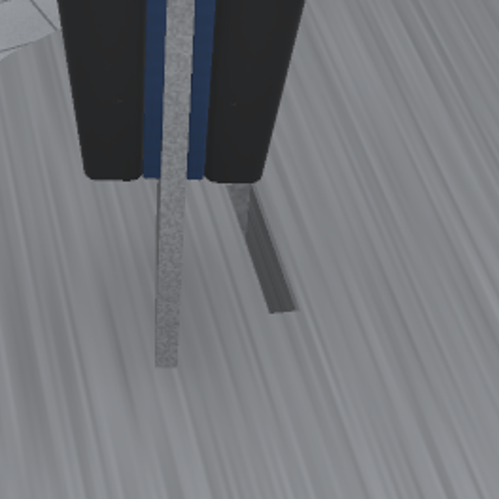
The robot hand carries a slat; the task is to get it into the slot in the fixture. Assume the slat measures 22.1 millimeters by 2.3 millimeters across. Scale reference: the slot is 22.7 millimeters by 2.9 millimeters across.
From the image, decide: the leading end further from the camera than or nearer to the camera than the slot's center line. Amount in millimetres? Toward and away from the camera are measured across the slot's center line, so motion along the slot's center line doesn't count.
nearer, 11.9 mm

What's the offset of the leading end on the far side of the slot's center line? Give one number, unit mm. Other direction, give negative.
-11.9

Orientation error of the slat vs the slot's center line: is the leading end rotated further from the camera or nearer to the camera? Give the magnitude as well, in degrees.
0°

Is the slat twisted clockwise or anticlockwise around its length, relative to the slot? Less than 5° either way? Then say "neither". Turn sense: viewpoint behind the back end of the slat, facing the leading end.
clockwise

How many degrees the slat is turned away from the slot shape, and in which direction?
10° clockwise

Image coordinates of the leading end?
(166, 296)

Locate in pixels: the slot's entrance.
(260, 242)

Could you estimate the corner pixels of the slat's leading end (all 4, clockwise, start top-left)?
(155, 230), (176, 230), (177, 369), (154, 368)

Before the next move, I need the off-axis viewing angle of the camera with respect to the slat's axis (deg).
49°

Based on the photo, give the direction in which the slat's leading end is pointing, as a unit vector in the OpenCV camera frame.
[-0.02, 0.62, 0.78]

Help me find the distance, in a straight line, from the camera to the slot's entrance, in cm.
17.4 cm

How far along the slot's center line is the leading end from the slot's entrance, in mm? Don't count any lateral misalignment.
1.6 mm

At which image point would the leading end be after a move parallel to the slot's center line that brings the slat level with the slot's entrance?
(165, 308)
